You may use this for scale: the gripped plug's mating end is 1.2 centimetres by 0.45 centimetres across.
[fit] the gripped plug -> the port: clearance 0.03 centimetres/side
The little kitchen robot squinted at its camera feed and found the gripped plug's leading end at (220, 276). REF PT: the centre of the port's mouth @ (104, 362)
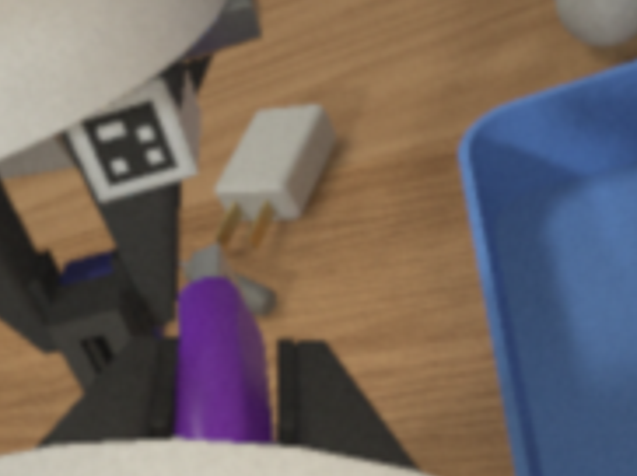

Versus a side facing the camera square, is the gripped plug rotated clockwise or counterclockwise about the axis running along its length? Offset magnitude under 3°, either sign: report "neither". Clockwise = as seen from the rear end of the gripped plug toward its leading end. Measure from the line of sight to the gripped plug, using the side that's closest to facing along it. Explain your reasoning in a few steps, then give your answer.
Across its leading end, its midline runs from (207, 281) to (233, 271)
Square to the camera, that would run from (206, 277) to (234, 275)
So it's rolled about 22° counterclockwise
Answer: counterclockwise
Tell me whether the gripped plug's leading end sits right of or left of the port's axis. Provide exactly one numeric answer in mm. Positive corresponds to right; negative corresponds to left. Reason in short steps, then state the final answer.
Leading end at (220, 276), port at (104, 362)
Gap along the axis ≈ 10.1 mm
Pushed straight in, it lands at (221, 242)
Its miss has a component of 101.9 px right
Scale that way ≈ 5.63 px/mm
Offset = 101.9 / 5.63 = 18.1 mm
Answer: 18.1
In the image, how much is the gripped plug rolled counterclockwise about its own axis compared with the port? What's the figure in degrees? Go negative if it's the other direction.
6
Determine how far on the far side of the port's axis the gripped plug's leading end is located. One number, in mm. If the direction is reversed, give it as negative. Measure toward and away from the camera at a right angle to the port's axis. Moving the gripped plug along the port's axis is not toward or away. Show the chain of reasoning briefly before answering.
Leading end at (220, 276), port at (104, 362)
Gap along the axis ≈ 10.1 mm
Pushed straight in, it lands at (221, 242)
Its miss has a component of 132.0 px toward the camera
Scale that way ≈ 4.51 px/mm
Offset = 132.0 / 4.51 = 29.3 mm
Answer: -29.3
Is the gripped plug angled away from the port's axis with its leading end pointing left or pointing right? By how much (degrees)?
left, 2°
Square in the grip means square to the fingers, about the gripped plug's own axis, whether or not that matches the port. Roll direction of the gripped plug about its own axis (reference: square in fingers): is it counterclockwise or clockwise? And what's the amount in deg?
counterclockwise, 23°
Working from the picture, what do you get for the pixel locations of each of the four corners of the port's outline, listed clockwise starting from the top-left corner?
(78, 340), (103, 333), (129, 383), (104, 389)
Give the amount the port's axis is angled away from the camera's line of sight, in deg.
41°
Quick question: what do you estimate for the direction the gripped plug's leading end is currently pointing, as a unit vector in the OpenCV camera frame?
[-0.06, -0.60, 0.79]
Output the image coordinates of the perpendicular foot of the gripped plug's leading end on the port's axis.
(97, 398)
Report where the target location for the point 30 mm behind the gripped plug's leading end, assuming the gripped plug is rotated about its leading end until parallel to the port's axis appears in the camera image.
(217, 402)
